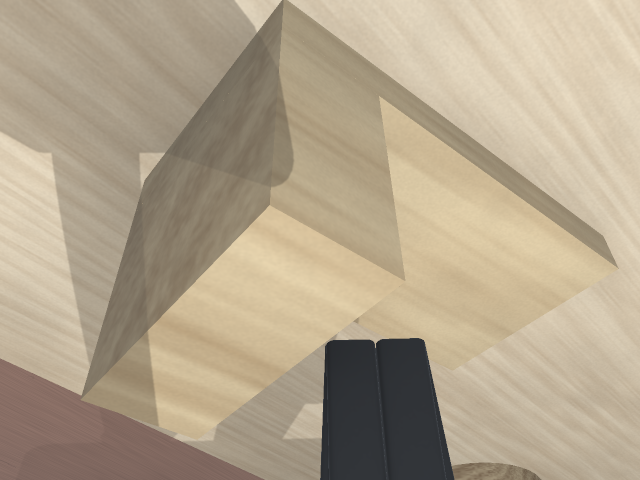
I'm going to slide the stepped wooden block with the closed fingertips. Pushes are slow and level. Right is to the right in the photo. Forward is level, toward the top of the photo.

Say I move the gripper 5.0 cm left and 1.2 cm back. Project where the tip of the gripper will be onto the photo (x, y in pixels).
(134, 399)

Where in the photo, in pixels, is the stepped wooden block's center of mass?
(326, 230)

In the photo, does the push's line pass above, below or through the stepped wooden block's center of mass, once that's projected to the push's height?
Below it

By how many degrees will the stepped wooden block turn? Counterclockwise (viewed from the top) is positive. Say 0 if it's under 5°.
-14

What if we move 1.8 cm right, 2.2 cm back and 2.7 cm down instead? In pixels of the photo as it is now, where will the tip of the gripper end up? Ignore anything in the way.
(433, 324)

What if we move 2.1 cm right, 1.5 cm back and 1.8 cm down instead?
(453, 336)

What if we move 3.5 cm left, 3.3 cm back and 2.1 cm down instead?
(226, 371)

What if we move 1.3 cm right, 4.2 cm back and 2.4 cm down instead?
(404, 378)
